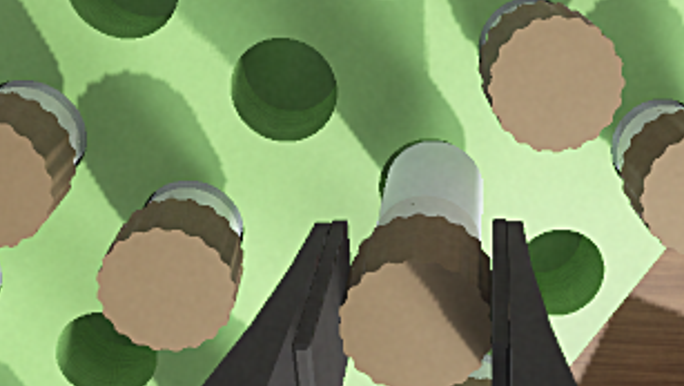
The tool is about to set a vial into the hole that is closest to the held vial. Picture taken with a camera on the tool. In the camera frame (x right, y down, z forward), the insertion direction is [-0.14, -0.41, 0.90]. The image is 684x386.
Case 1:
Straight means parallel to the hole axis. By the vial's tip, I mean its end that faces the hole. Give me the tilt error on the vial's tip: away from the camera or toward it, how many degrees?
Toward the camera, 3.4°
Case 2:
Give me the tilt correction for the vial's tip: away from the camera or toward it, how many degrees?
Away from the camera, 3.4°
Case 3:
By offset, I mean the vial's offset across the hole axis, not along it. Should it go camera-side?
No.
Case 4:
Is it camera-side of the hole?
Yes.
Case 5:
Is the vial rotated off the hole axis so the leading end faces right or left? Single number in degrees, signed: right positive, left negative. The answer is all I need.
7.5
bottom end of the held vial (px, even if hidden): (435,184)
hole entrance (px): (429,187)
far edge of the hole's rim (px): (438,232)
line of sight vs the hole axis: 18.2 degrees
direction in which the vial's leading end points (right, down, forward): [-0.02, -0.48, 0.88]
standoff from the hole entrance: 6.8 mm
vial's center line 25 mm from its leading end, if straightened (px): (446,234)
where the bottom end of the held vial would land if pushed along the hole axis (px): (432,172)
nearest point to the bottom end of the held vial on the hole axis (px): (431,199)
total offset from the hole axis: 2.8 mm
